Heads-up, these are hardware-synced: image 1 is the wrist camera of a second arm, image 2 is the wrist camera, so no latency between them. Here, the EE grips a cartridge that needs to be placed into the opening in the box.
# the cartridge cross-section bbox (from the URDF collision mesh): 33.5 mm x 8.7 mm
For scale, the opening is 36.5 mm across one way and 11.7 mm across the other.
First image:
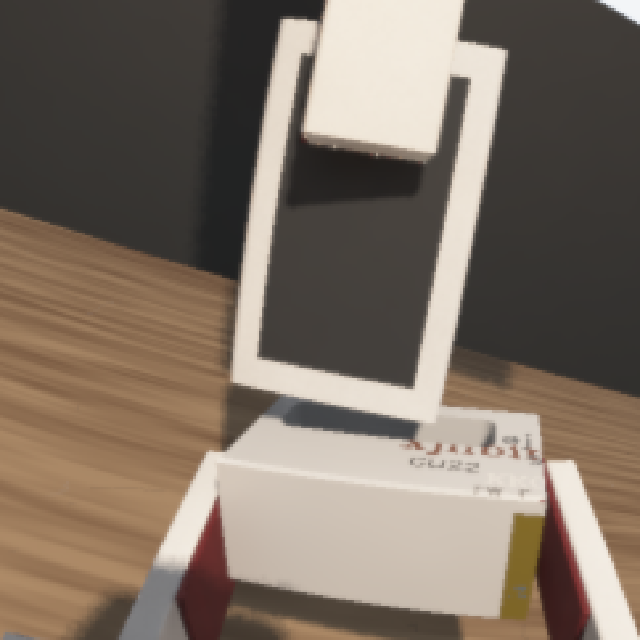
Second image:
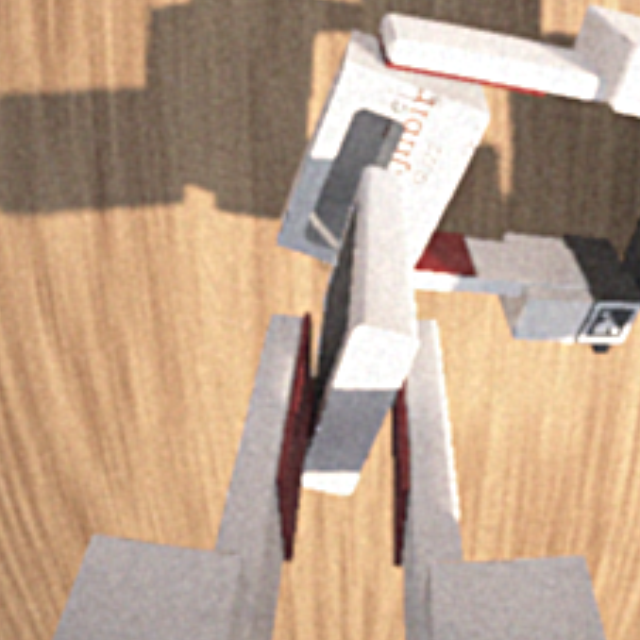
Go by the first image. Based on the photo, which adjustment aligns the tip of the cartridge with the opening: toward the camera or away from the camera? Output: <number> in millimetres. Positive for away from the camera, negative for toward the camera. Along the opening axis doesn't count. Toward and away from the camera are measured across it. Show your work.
The first image: tip at [334, 394], opening at [389, 423]
The second image: tip at [362, 238], opening at [352, 184]
Let g be the gap along the axis, d the offset away from the first image's camera, and s the offset to the right in the first image
s ≈ -9.1 mm
In the first image it looks 4.3 mm out along the axis: 0.92 g + 0.4 d + 0.02 s = 4.3
In the second image it looks 3.8 mm across the axis (right is positive): -1.0 d + 0.02 s = 3.8
Solving: g = 6.6 mm, d = -4.0 mm
Answer: 4.0

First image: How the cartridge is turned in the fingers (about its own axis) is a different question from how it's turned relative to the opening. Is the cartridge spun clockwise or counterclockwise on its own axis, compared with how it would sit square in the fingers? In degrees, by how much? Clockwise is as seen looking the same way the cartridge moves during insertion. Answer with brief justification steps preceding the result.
Across its tip, its midline runs from [237, 373] to [437, 414]
Square in the fingers, that would run from [231, 382] to [434, 403]
So it's rolled about 16° clockwise
Answer: clockwise, 16 deg

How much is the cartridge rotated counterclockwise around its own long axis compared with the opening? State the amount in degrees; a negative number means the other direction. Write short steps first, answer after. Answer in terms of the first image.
Across its tip, its midline runs from [237, 373] to [437, 414]
Matched to the opening, that would run from [239, 371] to [436, 417]
So it's rolled about 4° counterclockwise
Answer: 4
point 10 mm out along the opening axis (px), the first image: [391, 368]
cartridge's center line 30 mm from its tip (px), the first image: [363, 208]
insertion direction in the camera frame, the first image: [-0.05, 0.98, 0.22]
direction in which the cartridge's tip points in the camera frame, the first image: [-0.18, 0.96, 0.21]
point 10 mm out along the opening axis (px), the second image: [348, 209]
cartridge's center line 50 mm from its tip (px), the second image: [354, 391]
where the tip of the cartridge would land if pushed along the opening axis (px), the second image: [364, 221]
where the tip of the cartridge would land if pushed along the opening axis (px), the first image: [334, 431]
